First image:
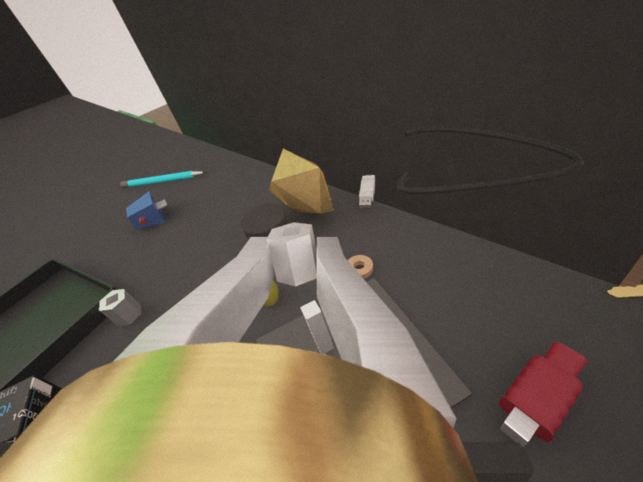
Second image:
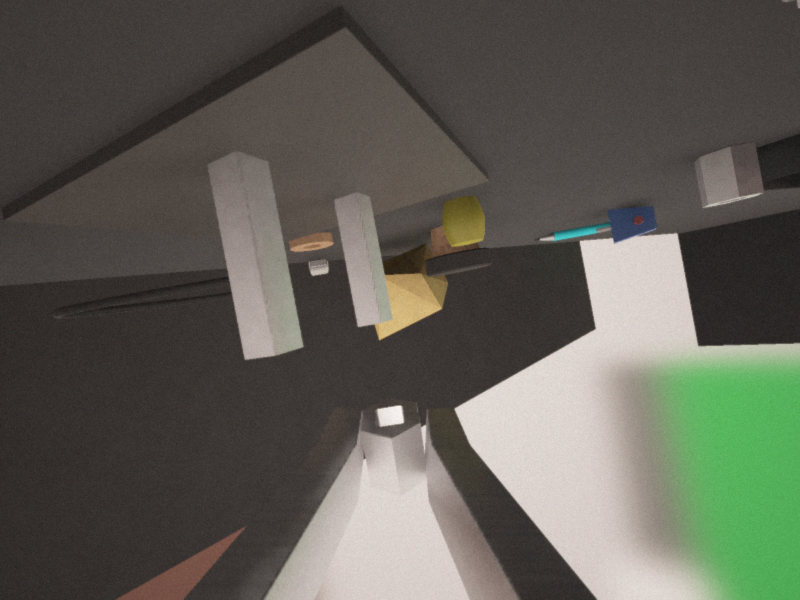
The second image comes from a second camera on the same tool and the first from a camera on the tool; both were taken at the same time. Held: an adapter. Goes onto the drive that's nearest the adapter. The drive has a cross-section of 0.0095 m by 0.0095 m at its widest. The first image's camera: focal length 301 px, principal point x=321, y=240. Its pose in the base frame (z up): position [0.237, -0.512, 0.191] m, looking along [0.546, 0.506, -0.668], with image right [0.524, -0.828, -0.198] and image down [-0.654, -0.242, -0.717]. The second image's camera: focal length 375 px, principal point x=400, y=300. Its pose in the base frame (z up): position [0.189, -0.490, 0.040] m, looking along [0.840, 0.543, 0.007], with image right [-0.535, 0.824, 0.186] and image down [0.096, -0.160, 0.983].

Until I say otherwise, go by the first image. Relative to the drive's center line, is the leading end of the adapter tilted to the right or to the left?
left

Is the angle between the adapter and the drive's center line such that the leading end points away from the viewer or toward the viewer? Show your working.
Leading end at x=298, y=274
20 mm back along its center line: x=291, y=238
If it were straight, that would be at x=288, y=246
The difference has a component of 7.7 px away from the viewer
At about 1.37 px/mm, that's 7.7 / 1.37 = 5.6 mm
Its rear end leans asin(5.6 / 20) = 16° that way, so its leading end points toward the viewer
Answer: toward

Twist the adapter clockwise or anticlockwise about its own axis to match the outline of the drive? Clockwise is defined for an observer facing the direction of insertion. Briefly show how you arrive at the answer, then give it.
Across its leading end, its midline runs from x=279, y=275 to x=318, y=272
Matched to the drive, that would run from x=279, y=280 to x=317, y=268
So it's rolled about 26° clockwise
Answer: anticlockwise

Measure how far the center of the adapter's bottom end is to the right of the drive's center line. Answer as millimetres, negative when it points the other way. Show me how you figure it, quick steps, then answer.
Leading end at x=298, y=274, drive at x=310, y=309
Gap along the axis ≈ 32.4 mm
Pushed straight on, it lands at x=312, y=310
Its miss has a component of 1.8 px to the right
Scale that way ≈ 1.73 px/mm
Offset = 1.8 / 1.73 = 1.0 mm
Answer: 1.0
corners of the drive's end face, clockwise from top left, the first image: x=300, y=307, x=314, y=300, x=321, y=311, x=306, y=319
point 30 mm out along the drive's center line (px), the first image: x=297, y=276
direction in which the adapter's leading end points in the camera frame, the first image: [0.15, 0.90, 0.41]
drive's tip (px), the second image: x=375, y=323
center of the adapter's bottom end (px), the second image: x=389, y=415
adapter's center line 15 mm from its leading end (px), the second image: x=395, y=451
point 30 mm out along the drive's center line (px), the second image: x=391, y=408
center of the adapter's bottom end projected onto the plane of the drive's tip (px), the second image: x=372, y=323

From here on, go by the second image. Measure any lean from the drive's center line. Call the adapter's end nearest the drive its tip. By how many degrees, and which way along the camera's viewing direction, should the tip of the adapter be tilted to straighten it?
18° away from the camera

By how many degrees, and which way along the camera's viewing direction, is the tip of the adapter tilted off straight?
18° toward the camera
